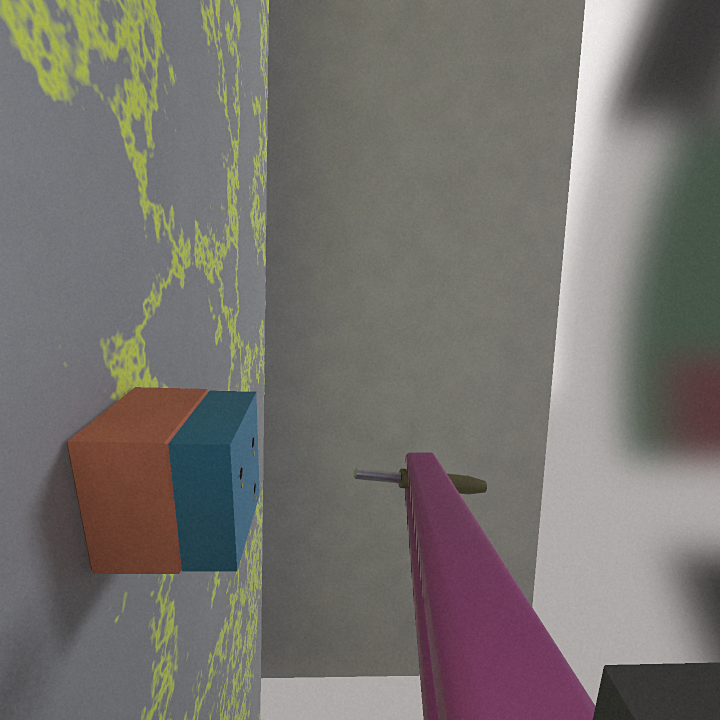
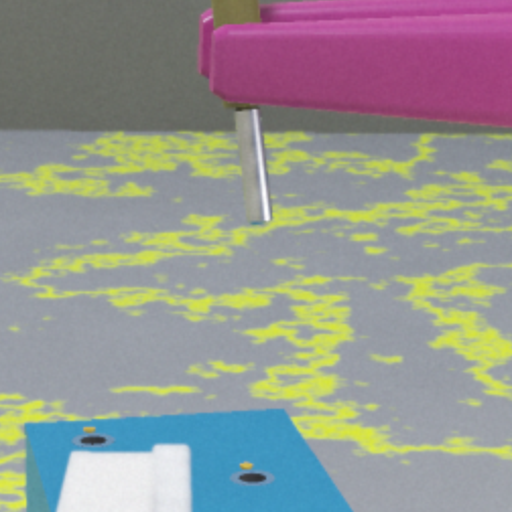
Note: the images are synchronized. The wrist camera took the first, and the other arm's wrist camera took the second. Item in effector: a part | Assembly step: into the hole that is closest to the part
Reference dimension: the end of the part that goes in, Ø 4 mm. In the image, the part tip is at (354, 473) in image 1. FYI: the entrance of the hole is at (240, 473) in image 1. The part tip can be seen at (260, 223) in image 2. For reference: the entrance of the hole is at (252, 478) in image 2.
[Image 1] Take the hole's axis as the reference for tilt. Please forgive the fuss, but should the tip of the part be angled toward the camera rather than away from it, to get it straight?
No

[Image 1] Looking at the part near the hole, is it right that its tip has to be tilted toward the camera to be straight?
No

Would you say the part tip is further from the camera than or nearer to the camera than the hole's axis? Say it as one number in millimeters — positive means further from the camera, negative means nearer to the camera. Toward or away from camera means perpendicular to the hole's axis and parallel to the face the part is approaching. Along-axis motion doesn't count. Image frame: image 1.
-1

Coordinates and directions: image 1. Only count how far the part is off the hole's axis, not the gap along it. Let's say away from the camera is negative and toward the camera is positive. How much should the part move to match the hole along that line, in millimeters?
-1 mm
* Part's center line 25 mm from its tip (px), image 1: (418, 479)
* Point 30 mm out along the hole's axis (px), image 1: (324, 474)
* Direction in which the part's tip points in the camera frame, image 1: [-0.97, -0.15, -0.19]
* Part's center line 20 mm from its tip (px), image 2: (245, 92)
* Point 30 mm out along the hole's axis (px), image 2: (253, 291)
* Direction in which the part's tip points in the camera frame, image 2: [0.11, 0.99, 0.06]
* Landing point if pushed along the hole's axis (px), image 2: (258, 480)
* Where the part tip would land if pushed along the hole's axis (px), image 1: (240, 471)

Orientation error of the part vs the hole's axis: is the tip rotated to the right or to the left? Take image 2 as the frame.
Right

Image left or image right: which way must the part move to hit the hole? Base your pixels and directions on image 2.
Image left
